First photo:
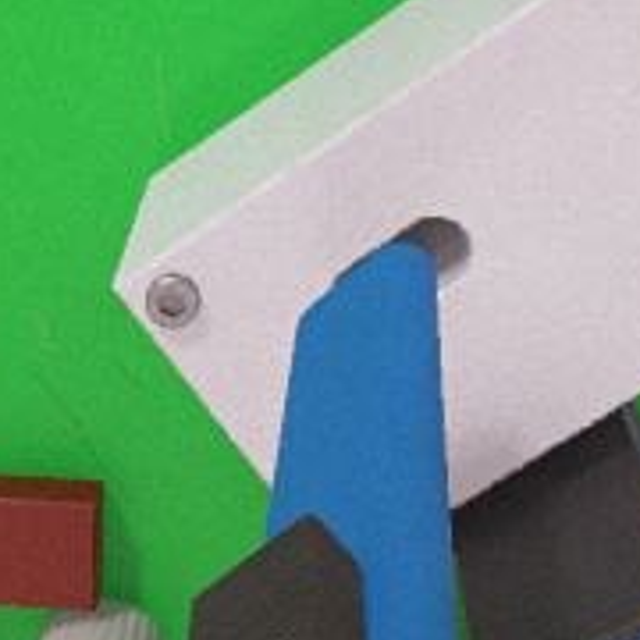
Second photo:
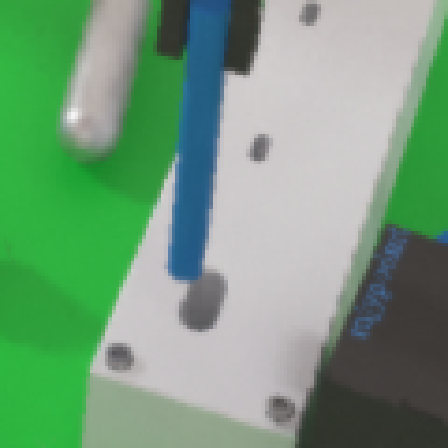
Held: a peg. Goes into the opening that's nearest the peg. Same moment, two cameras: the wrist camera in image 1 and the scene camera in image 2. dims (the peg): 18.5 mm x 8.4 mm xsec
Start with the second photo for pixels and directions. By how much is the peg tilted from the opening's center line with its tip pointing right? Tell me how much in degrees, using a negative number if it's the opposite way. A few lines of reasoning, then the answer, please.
Tip at [188, 251]
50 mm back along its center line: [202, 109]
If it were straight, that would be at [206, 104]
The difference has a component of 4.1 px left
At about 4.47 px/mm, that's 4.1 / 4.47 = 0.9 mm
Its rear end leans asin(0.9 / 50) = 1° that way, so its tip points right
Answer: 1
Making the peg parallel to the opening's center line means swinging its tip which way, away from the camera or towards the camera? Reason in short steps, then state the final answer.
Tip at [188, 251]
50 mm back along its center line: [202, 109]
If it were straight, that would be at [206, 104]
The difference has a component of 6.0 px towards the camera
At about 3.24 px/mm, that's 6.0 / 3.24 = 1.9 mm
Its rear end leans asin(1.9 / 50) = 2° that way, so its tip points away from the camera
Answer: towards
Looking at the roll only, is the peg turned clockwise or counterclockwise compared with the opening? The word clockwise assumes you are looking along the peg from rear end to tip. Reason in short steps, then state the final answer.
Across its tip, its midline runs from [170, 247] to [205, 254]
Matched to the opening, that would run from [171, 246] to [205, 256]
So it's rolled about 7° counterclockwise
Answer: counterclockwise
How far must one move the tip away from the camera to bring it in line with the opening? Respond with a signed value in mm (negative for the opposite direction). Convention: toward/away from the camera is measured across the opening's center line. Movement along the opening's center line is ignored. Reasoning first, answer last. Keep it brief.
The second photo: tip at [188, 251], opening at [204, 299]
The first photo: tip at [365, 305], opening at [401, 275]
Let g be the gap along the axis, d the offset away from the second photo's camera, and s the offset to the right in the second photo
s ≈ -5.3 mm
In the second photo it looks 10.2 mm out along the axis: 0.64 g + 0.77 d = 10.2
In the first photo it looks 2.9 mm out along the axis: 0.34 g - 0.58 d + 0.74 s = 2.9
Solving: g = 17.6 mm, d = -1.4 mm
Answer: 1.4
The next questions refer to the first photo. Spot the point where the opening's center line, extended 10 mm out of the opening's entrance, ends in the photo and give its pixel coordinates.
[404, 304]
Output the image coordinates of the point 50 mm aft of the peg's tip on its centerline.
[354, 518]
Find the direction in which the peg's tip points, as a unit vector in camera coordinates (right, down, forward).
[0.06, -0.30, 0.95]
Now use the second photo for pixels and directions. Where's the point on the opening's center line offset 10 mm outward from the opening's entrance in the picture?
[207, 271]
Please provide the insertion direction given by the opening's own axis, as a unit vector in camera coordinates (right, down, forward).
[-0.02, 0.81, 0.59]
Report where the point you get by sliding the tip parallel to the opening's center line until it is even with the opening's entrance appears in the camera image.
[181, 300]
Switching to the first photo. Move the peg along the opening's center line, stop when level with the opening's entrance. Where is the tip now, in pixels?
[362, 254]
